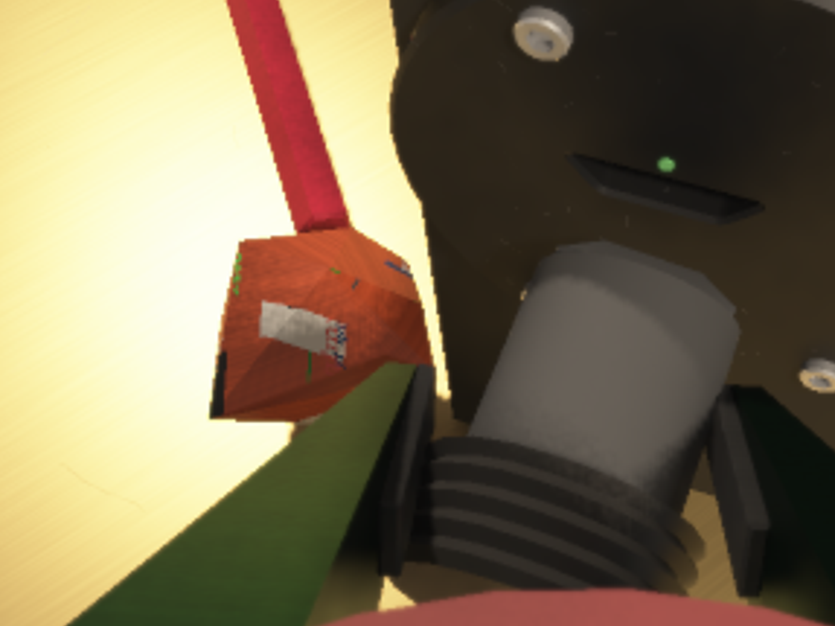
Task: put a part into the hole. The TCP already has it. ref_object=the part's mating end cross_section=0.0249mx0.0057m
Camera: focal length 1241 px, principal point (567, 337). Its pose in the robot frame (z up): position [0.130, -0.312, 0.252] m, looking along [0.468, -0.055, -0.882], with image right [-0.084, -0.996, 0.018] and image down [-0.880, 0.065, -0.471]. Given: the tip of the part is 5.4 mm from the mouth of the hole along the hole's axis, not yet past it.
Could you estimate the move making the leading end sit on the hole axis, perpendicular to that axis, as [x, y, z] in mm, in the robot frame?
[0.3, 0.7, 8.5]

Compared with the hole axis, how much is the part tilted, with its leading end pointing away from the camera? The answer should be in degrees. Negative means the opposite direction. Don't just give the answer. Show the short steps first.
Leading end at (652, 262)
30 mm back along its center line: (579, 459)
If it were straight, that would be at (587, 459)
The difference has a component of 3.4 px farther from the camera
At about 3.03 px/mm, that's 3.4 / 3.03 = 1.1 mm
Its tail end leans asin(1.1 / 30) = 2° that way, so its leading end points closer to the camera
=> -2

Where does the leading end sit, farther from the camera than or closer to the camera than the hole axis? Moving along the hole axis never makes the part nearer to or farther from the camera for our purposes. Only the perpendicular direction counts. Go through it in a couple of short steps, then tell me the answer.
Leading end at (652, 262), hole at (662, 193)
Gap along the axis ≈ 5.4 mm
Pushed straight in, it lands at (662, 230)
Its miss has a component of 35.1 px farther from the camera
Scale that way ≈ 4.2 px/mm
Offset = 35.1 / 4.2 = 8.4 mm
=> Farther

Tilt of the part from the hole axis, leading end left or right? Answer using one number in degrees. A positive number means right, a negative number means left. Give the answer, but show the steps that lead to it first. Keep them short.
Leading end at (652, 262)
30 mm back along its center line: (579, 459)
If it were straight, that would be at (587, 459)
The difference has a component of 7.4 px left
At about 8.05 px/mm, that's 7.4 / 8.05 = 0.9 mm
Its tail end leans asin(0.9 / 30) = 2° that way, so its leading end points right
=> 2

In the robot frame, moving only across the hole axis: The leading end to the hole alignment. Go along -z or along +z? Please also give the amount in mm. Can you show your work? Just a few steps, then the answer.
Move right ≈ -1.6 mm, along [-0.38, -0.92, -0.09]
Move farther from the camera ≈ -8.4 mm, along [0.04, 0.09, -1.00]
z: -1.6 × -0.09 + -8.4 × -1.0 = 8.5 mm
=> +z, 8.5 mm

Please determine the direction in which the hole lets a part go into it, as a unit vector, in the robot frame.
[0.93, -0.38, 0.00]

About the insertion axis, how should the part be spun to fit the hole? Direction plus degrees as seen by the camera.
CCW 4°

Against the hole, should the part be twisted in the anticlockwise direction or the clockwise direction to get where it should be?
anticlockwise

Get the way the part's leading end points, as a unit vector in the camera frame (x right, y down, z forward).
[0.33, -0.85, 0.42]
